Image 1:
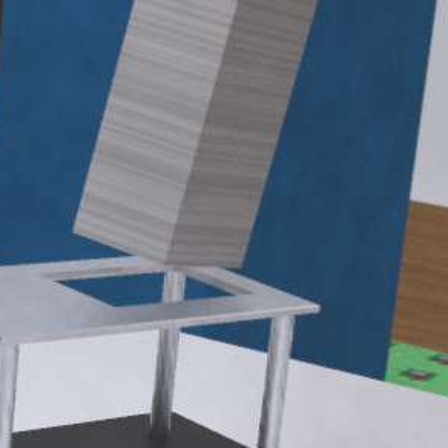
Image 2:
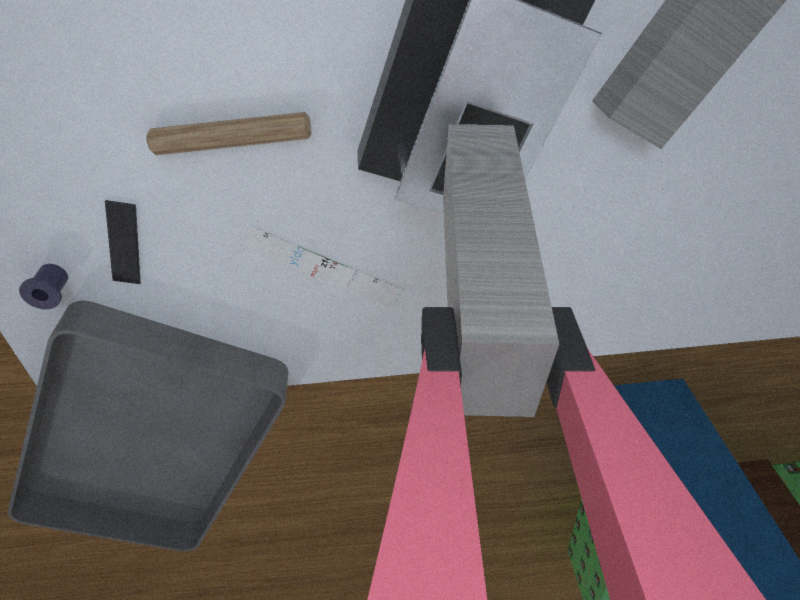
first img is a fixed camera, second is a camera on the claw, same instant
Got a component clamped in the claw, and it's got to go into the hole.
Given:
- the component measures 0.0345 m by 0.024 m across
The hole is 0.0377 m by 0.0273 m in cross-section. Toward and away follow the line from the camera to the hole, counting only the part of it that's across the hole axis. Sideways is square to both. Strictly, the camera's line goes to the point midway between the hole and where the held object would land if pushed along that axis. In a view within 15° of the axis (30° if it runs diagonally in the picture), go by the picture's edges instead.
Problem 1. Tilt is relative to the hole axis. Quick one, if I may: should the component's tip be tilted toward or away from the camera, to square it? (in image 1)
Away
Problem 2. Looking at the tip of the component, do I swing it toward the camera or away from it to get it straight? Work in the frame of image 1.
Away
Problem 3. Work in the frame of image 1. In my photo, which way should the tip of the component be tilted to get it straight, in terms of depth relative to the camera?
Away from the camera
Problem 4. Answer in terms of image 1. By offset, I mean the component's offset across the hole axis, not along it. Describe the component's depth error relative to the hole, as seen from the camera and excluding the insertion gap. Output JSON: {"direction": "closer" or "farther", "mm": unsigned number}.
{"direction": "closer", "mm": 2.8}
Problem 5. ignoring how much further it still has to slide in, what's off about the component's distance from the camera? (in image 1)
it's too close
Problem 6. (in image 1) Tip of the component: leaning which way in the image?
Left
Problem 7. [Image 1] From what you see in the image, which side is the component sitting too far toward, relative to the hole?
The right
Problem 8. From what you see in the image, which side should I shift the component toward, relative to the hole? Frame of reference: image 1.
The left
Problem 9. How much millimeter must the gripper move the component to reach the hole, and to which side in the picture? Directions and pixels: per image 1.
1.9 mm to the left
